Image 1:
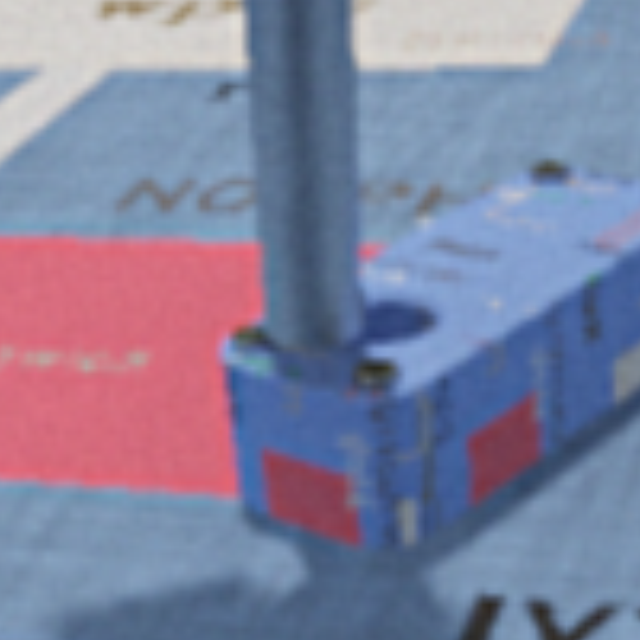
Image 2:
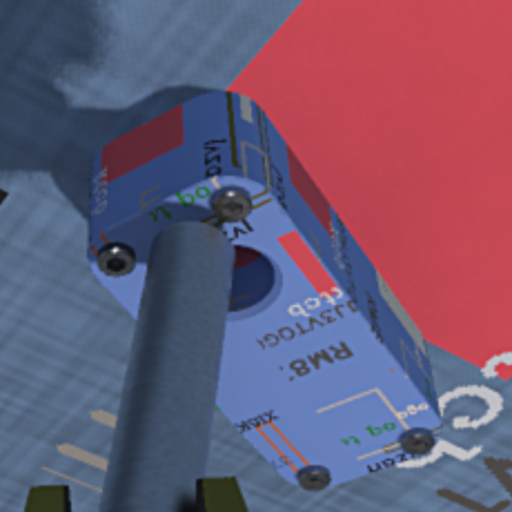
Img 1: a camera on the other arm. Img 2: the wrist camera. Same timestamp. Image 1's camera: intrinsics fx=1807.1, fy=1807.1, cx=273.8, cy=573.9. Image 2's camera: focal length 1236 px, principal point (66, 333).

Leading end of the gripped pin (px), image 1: (313, 323)
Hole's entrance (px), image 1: (379, 317)
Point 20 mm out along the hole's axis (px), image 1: (368, 169)
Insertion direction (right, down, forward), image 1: [0.10, 0.84, 0.53]
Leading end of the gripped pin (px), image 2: (192, 252)
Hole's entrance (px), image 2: (227, 284)
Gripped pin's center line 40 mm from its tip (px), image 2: (157, 465)
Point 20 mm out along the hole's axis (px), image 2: (234, 379)
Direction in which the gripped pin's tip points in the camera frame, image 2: [0.18, -0.73, 0.66]
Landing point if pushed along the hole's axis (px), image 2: (192, 235)
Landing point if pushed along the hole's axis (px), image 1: (316, 351)

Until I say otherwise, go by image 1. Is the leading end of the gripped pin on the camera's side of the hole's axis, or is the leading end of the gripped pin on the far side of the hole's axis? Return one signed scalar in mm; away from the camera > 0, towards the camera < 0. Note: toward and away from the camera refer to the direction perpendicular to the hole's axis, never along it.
-9

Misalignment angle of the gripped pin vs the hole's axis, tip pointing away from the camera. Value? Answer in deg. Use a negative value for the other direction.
8

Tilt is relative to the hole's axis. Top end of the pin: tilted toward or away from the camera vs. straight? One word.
toward

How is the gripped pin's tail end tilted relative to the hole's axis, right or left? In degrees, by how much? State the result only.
Right, 3°

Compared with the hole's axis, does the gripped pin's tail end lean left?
No
